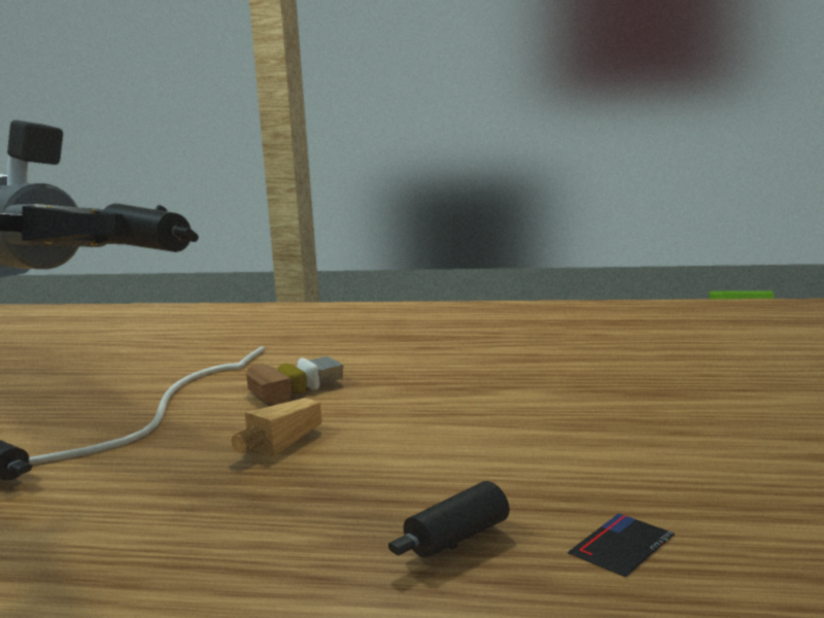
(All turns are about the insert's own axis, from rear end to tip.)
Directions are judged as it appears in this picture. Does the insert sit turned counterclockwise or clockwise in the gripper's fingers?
clockwise
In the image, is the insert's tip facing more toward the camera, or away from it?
toward
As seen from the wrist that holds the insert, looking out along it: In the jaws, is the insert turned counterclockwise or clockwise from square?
counterclockwise
